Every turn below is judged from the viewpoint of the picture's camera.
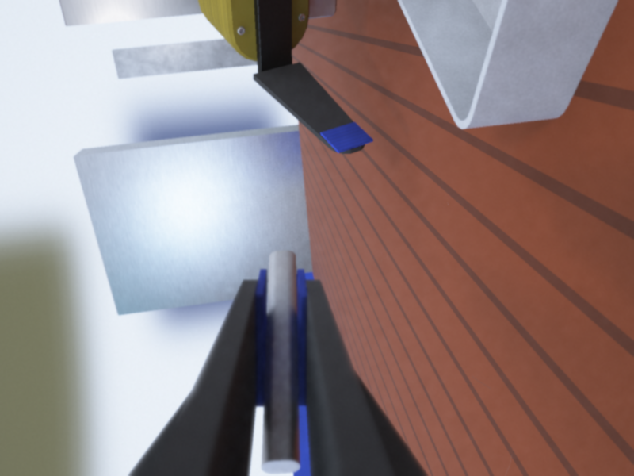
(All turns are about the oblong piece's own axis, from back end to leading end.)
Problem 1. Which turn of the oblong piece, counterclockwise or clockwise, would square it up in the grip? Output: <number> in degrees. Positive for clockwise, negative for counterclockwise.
4.7
